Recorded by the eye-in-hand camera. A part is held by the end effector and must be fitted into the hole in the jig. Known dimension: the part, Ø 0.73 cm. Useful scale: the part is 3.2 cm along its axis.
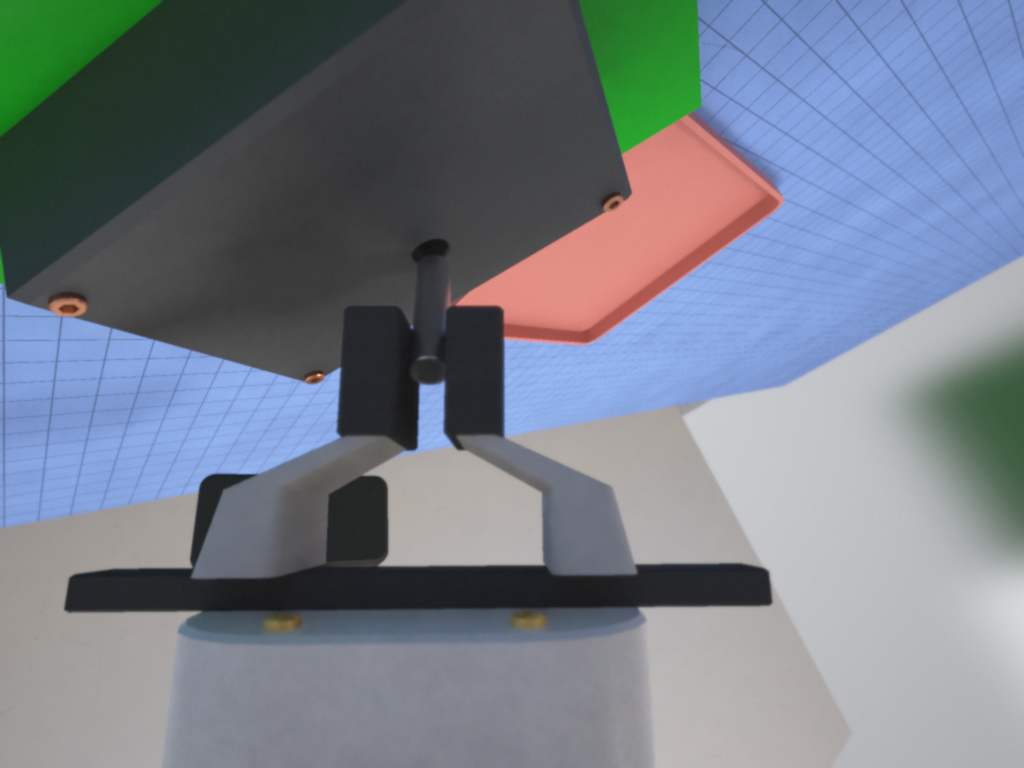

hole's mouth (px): (430, 252)
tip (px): (434, 269)
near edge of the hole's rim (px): (426, 242)
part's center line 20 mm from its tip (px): (431, 328)
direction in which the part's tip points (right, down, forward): [-0.07, -0.72, 0.69]
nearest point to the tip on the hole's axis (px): (435, 264)
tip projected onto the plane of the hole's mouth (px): (429, 257)
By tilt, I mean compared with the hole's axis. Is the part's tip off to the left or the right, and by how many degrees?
The right, 14.4°
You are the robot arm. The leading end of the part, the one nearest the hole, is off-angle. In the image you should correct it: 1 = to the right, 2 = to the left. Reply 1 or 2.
2
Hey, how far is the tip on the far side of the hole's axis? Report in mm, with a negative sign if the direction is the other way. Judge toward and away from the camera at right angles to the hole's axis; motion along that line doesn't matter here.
1.6
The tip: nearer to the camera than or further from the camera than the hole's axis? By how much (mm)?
1.6 mm further
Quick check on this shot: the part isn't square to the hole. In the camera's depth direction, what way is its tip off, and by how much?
Away from the camera, 26.5°
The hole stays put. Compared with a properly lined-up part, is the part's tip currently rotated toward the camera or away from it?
The tip is rotated 26.5° away from the camera.
